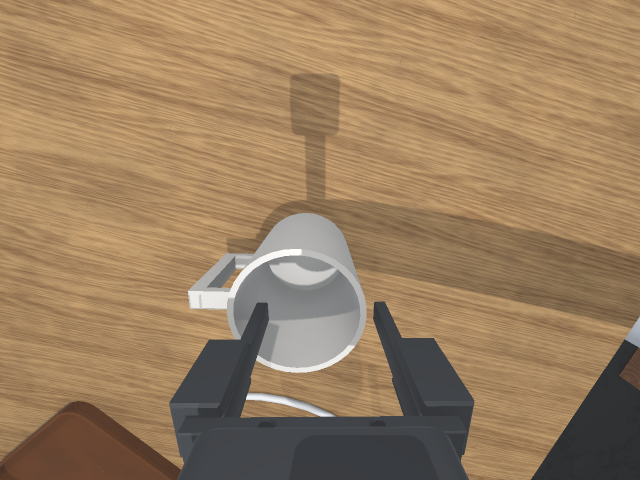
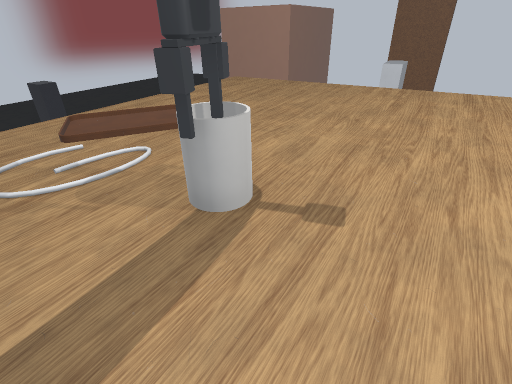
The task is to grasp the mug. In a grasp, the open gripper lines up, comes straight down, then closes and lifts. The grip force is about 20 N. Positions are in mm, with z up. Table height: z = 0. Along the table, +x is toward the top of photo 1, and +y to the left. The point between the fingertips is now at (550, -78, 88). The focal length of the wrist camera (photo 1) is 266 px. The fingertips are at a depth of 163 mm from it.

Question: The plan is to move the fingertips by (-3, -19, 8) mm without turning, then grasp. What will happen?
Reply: It's held firmly, and lifts cleanly.

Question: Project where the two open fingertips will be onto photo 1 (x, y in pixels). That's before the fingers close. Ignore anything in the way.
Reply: (298, 322) and (407, 321)

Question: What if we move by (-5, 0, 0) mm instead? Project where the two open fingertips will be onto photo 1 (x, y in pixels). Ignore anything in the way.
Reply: (269, 318) and (372, 317)

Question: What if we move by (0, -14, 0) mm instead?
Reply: (291, 311) and (396, 310)

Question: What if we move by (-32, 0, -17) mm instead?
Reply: (275, 339) and (366, 338)

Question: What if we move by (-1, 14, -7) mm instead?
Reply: (248, 306) and (348, 305)
